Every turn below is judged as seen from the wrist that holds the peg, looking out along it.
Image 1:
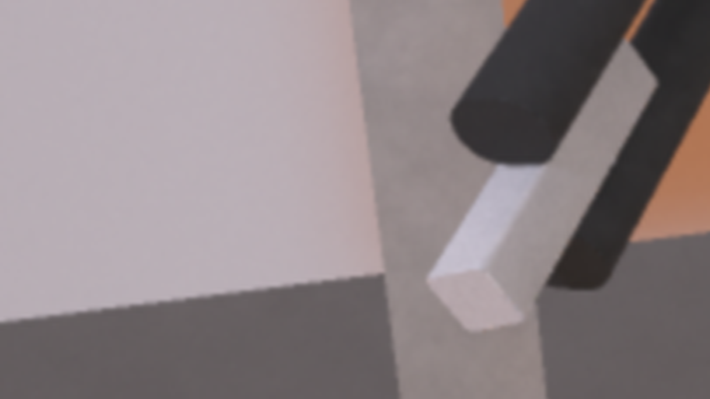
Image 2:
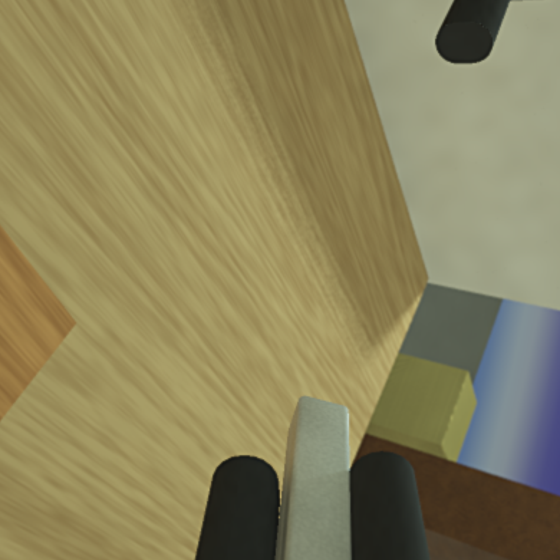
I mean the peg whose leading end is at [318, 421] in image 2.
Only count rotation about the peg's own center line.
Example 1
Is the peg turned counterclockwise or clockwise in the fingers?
clockwise
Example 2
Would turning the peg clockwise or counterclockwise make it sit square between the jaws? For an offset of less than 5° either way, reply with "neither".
counterclockwise
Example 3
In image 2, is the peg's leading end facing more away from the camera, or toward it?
away
